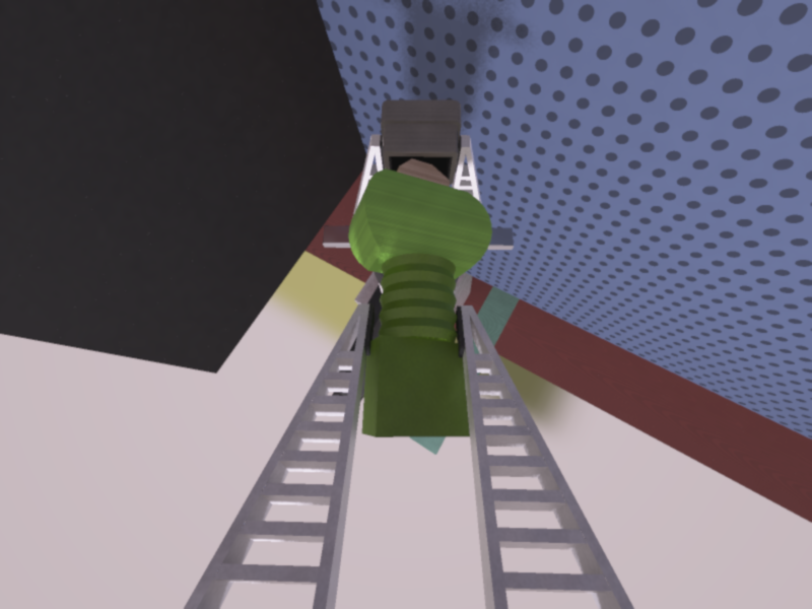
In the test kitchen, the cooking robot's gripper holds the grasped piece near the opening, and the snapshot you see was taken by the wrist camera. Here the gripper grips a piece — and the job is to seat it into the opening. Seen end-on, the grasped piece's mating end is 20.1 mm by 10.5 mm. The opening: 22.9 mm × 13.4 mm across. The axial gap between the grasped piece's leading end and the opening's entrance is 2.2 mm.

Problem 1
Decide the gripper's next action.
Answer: Twist the piece 22° anticlockwise, as seen from its back end. Shift the piece 5.0 mm away from the viewer. Then guide it straight in.

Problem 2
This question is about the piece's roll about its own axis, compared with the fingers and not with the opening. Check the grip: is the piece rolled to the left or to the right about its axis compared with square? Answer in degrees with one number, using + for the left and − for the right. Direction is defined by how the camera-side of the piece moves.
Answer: -22

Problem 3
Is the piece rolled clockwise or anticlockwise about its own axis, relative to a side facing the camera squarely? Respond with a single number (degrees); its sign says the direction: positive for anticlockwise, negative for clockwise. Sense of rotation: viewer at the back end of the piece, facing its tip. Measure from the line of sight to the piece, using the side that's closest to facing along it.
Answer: -23
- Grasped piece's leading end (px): [419, 165]
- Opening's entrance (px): [420, 169]
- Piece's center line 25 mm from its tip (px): [419, 222]
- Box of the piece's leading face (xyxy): [407, 158, 432, 172]
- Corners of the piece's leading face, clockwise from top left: [411, 158], [432, 165], [427, 172], [407, 166]
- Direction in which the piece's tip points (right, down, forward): [0.02, -0.95, 0.30]
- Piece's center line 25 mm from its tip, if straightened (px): [419, 222]
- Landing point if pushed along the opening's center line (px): [419, 161]
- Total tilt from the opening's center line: 0°
